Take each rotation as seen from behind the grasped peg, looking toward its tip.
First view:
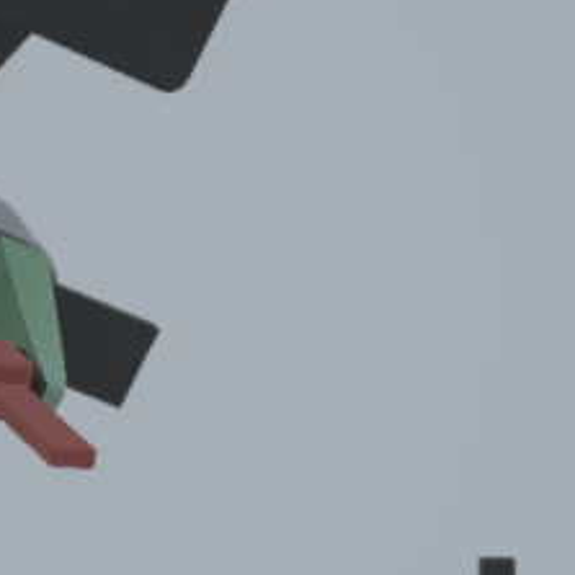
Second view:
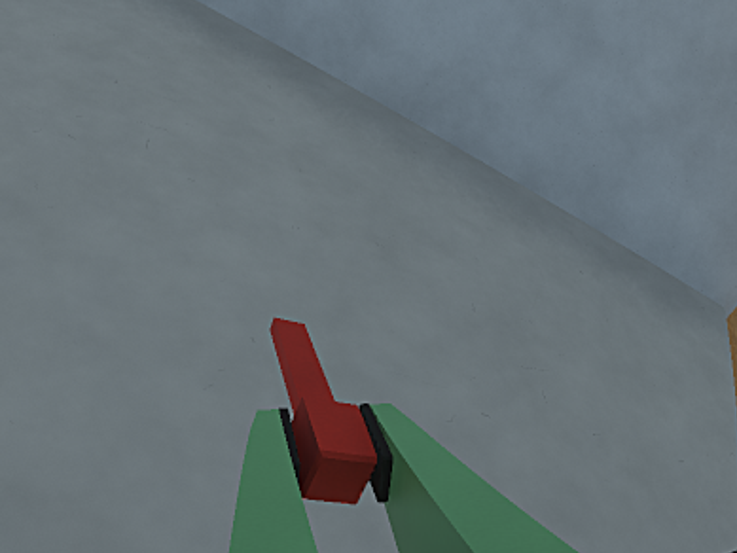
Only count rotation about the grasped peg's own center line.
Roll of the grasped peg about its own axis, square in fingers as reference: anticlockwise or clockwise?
Clockwise
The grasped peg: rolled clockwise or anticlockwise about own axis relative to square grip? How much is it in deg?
Clockwise, 16.6 deg
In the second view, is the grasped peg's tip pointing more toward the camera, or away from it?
Away
